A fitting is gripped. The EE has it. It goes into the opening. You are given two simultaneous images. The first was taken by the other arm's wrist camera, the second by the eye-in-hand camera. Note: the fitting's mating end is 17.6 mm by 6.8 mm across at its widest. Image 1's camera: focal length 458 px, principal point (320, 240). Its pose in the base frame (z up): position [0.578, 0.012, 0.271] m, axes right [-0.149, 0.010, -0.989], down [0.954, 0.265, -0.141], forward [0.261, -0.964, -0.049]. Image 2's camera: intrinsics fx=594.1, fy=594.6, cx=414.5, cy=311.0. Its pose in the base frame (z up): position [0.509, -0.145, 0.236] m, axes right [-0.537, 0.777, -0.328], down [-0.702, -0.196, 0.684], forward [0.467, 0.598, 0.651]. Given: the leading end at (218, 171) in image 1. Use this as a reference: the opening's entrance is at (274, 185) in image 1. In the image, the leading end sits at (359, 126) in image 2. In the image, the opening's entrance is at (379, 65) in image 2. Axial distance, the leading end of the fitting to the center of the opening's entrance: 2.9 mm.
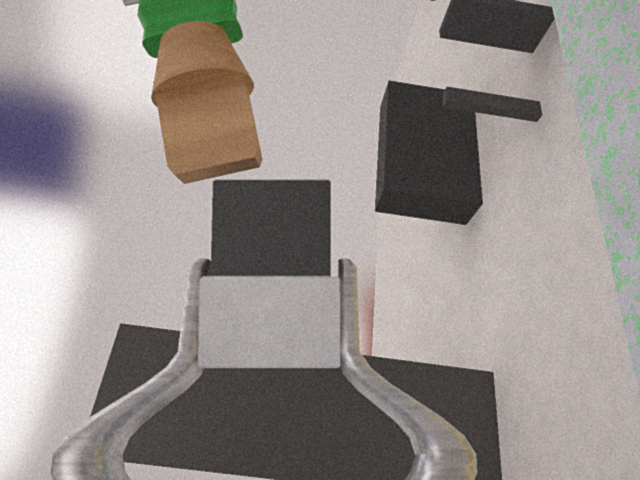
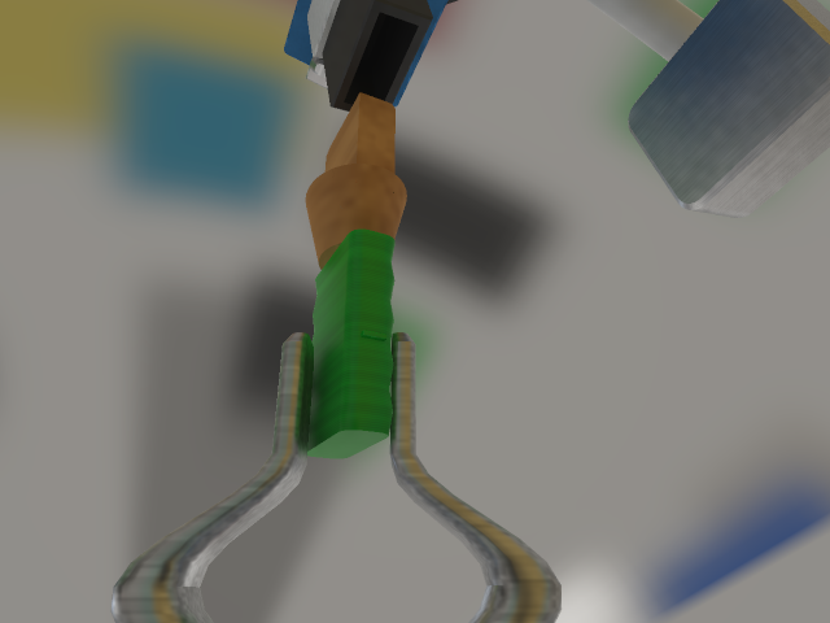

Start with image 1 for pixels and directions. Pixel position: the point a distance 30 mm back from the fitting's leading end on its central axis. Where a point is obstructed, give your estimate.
(193, 37)
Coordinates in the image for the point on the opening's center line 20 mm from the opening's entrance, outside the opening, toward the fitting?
(275, 87)
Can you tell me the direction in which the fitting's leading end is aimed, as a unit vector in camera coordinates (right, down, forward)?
[0.22, 0.96, -0.18]
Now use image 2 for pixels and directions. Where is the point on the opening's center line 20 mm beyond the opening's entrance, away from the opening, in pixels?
(397, 139)
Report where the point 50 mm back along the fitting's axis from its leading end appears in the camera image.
(347, 379)
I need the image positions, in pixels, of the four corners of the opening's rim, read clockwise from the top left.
(379, 11), (418, 25), (379, 112), (343, 102)
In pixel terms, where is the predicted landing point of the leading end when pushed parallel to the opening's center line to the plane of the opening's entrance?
(357, 116)
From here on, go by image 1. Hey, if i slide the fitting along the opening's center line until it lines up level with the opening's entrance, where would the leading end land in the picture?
(218, 185)
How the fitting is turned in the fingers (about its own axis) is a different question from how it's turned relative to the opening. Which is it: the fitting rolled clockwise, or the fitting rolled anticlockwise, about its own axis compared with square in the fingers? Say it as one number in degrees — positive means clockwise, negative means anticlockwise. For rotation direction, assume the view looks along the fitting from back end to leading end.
26
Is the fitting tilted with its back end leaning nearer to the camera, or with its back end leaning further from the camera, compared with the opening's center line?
Further
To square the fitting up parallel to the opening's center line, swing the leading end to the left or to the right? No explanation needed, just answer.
Left
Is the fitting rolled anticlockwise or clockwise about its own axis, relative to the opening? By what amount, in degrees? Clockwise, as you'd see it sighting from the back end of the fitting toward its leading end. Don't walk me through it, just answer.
Clockwise, 1 deg
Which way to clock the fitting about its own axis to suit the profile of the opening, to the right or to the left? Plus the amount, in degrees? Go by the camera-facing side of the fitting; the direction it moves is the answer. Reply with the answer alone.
Right, 1 deg
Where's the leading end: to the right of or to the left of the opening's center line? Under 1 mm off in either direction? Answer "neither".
Left
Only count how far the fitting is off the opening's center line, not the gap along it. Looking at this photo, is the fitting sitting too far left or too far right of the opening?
It's sitting too far left.
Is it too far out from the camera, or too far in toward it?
Too far out from the camera, 1.9 mm.
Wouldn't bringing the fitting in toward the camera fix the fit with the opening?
Yes
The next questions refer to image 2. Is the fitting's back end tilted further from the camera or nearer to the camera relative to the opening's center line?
Further
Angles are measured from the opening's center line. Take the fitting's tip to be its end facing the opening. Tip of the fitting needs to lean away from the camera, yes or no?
Yes
